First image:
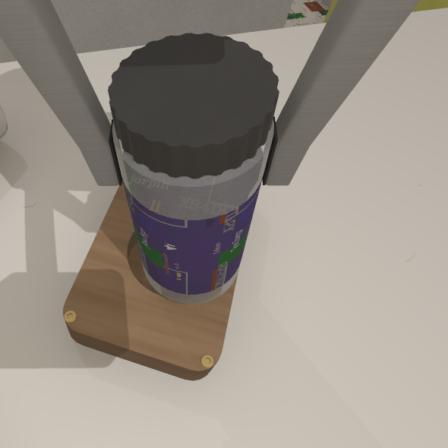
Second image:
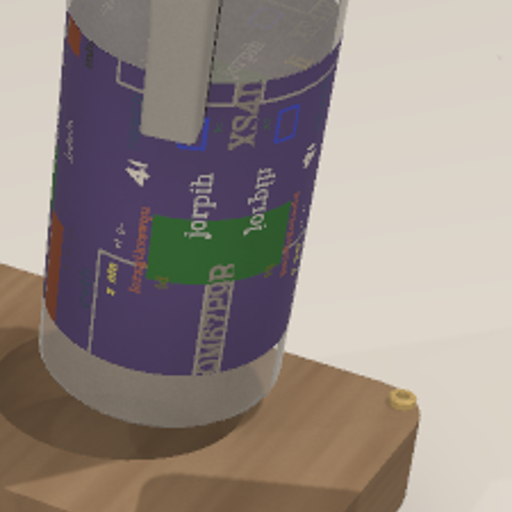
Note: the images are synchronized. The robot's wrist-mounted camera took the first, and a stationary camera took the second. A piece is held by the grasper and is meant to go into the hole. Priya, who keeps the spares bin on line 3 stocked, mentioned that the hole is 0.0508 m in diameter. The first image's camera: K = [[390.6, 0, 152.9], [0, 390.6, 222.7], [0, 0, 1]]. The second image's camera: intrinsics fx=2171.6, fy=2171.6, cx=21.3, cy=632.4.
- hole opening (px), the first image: [175, 253]
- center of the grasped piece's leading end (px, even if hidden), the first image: [190, 259]
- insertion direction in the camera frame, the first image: [-0.06, 0.56, 0.83]
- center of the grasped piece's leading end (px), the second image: [159, 356]
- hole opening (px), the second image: [118, 390]
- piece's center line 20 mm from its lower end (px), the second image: [170, 273]
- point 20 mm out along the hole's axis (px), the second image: [126, 300]
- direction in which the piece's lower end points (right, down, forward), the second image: [-0.06, 0.70, 0.71]
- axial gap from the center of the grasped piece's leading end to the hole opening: 5.3 mm
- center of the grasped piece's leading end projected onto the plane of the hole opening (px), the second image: [156, 379]
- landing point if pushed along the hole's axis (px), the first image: [189, 264]

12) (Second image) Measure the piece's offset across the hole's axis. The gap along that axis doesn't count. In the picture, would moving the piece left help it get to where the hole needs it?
Yes

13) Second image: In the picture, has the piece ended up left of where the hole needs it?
No

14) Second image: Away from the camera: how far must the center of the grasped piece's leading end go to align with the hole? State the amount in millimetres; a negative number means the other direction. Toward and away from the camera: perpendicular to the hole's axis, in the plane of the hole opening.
-5.7

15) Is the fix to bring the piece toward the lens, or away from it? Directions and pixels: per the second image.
Toward the lens, 5.7 mm.

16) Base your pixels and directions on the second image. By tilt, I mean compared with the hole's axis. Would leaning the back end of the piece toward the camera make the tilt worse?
Yes

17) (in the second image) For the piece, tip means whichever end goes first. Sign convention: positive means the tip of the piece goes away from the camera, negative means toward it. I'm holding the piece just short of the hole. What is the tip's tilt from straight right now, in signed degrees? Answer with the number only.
8.1
